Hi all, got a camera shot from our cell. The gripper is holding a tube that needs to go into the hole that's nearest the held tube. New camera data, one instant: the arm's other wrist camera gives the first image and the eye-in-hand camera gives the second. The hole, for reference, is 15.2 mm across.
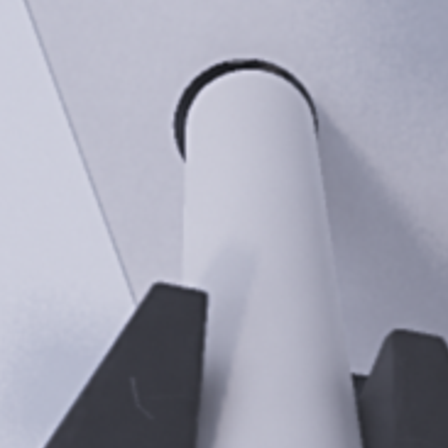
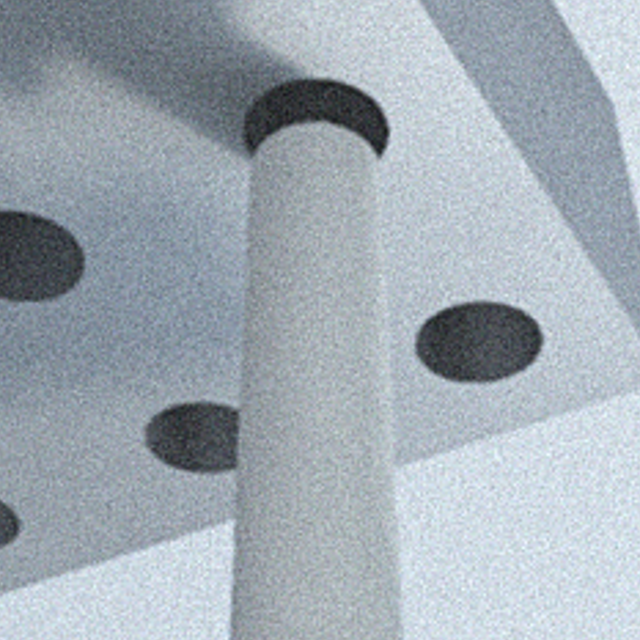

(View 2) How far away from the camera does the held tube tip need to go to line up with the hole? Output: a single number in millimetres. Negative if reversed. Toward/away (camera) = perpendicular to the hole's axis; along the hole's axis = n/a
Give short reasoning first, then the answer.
View 2: leading end at [314, 164], hole at [316, 133]
View 1: leading end at [250, 127], hole at [245, 126]
Let g be the gap along the axis, d the offset away from view 2's camera, and s the offset to the right in view 2
s ≈ -0.1 mm
In view 2 it looks 3.1 mm out along the axis: 0.68 g + 0.74 d = 3.1
In view 1 it looks 0.2 mm out along the axis: 0.34 g - 0.89 d - 0.29 s = 0.2
Solving: g = 3.4 mm, d = 1.1 mm
Answer: -1.1
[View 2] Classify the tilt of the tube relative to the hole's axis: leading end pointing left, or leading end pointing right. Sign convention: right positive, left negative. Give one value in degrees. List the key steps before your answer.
Leading end at [314, 164]
50 mm back along its center line: [316, 627]
If it were straight, that would be at [308, 626]
The difference has a component of 8.1 px right
At about 13.3 px/mm, that's 8.1 / 13.3 = 0.6 mm
Its tail end leans asin(0.6 / 50) = 1° that way, so its leading end points left
Answer: -1
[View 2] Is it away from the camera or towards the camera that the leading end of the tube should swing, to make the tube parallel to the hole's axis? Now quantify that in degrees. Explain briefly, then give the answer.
If it were straight, the tube would be seen about 44° from end-on
It's seen about 44° from end-on
Its tail end leans 44 - 44 = 0°
Answer: 0 degrees
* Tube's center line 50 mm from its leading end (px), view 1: [262, 333]
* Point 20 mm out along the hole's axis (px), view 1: [251, 196]
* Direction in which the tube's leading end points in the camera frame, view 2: [0.00, -0.65, 0.76]
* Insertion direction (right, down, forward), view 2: [0.01, -0.65, 0.76]
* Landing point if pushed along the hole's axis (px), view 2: [315, 141]
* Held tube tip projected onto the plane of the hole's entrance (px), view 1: [249, 116]
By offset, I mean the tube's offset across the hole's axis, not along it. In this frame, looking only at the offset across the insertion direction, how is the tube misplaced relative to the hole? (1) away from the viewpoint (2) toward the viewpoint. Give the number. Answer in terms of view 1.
2
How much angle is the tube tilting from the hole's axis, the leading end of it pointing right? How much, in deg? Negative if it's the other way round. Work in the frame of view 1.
+1
